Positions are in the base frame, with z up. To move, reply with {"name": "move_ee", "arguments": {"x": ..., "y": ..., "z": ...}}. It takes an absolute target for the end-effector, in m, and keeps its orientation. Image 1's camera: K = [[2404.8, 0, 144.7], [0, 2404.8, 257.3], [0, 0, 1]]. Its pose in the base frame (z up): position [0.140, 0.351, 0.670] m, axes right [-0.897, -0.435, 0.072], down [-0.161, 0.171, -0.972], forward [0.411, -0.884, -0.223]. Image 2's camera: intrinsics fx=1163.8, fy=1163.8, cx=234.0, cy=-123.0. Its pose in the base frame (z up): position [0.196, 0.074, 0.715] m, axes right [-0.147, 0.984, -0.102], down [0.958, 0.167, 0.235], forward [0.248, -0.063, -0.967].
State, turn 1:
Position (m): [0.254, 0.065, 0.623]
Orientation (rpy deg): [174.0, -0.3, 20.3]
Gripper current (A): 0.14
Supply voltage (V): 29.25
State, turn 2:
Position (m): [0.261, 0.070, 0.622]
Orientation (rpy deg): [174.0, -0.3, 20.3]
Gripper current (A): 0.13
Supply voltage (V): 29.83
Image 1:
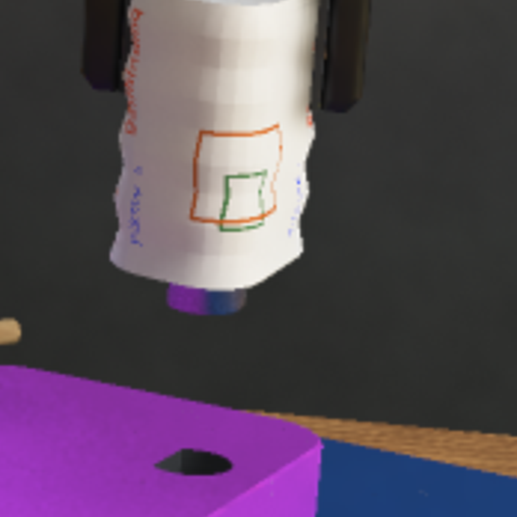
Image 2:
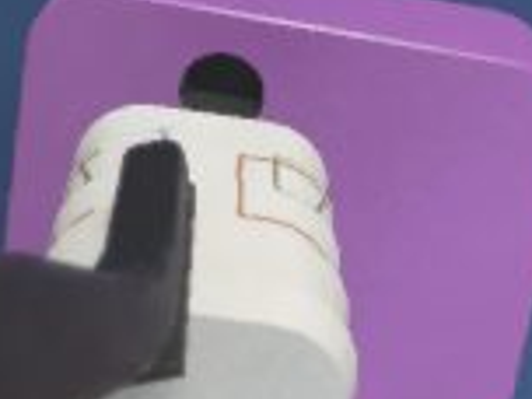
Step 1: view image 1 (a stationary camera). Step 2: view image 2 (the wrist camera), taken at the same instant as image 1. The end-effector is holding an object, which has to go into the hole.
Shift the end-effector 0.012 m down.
{"name": "move_ee", "arguments": {"x": 0.261, "y": 0.070, "z": 0.610}}

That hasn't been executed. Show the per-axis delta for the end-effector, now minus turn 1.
[0.007, 0.005, -0.001]

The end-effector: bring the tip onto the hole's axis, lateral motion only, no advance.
{"name": "move_ee", "arguments": {"x": 0.261, "y": 0.070, "z": 0.622}}
